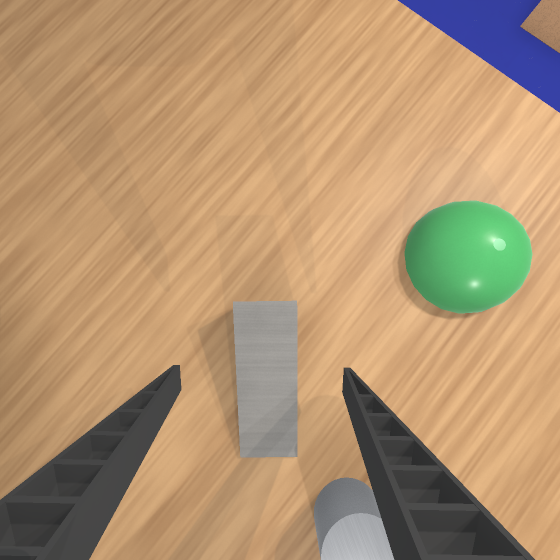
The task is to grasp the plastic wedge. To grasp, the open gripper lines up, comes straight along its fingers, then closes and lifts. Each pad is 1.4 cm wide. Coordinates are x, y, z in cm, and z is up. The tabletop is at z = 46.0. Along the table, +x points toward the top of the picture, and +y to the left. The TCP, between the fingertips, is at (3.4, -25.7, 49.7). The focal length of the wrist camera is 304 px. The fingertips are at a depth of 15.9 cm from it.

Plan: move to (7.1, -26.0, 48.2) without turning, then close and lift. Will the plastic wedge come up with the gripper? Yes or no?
Yes
